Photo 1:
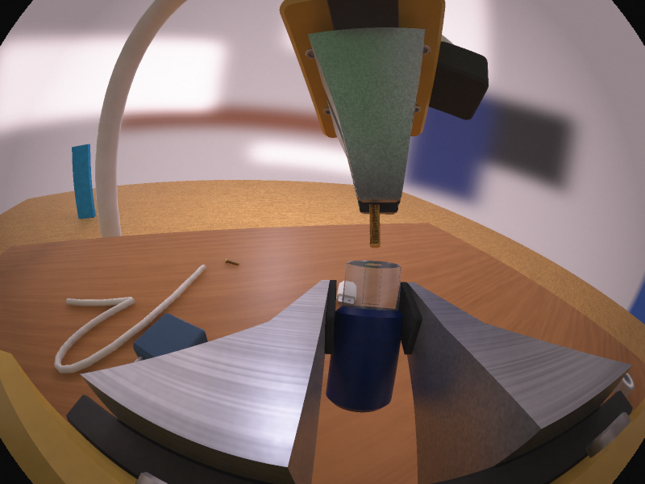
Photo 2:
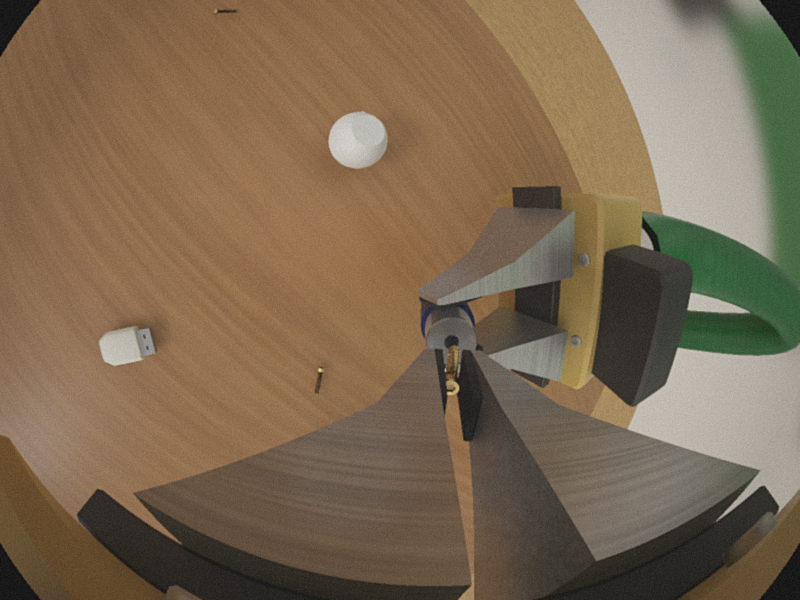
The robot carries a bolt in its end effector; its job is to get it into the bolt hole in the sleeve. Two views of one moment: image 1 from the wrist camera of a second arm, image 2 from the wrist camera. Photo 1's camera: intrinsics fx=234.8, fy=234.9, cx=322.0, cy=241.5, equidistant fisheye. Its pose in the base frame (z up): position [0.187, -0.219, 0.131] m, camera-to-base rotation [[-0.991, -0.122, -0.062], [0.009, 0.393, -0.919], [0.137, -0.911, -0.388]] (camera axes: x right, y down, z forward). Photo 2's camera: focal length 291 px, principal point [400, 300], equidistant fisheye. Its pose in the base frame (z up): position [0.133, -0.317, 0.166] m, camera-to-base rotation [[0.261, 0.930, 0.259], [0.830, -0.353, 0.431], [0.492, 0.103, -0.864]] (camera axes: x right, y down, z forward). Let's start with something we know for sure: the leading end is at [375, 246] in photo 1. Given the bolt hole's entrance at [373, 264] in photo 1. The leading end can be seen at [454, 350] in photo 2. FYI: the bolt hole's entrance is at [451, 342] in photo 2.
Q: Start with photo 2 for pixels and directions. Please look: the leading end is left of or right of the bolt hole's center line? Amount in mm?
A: 0 mm

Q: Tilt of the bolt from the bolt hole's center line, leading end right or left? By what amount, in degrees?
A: right, 9°

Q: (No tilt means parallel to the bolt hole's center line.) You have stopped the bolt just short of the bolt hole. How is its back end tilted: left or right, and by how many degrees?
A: Left, 9°

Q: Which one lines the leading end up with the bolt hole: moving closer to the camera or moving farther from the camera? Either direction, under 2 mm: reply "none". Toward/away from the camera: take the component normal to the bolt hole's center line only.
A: none
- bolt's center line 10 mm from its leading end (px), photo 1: [374, 213]
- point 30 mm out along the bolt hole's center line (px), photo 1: [378, 166]
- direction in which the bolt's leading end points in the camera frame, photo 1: [-0.07, 0.93, -0.36]
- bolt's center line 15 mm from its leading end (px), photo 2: [450, 382]
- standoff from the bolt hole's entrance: 5 mm
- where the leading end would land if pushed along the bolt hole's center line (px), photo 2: [452, 342]
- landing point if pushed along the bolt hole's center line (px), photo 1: [373, 264]

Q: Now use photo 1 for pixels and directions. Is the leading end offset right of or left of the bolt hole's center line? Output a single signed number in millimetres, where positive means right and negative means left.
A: 0
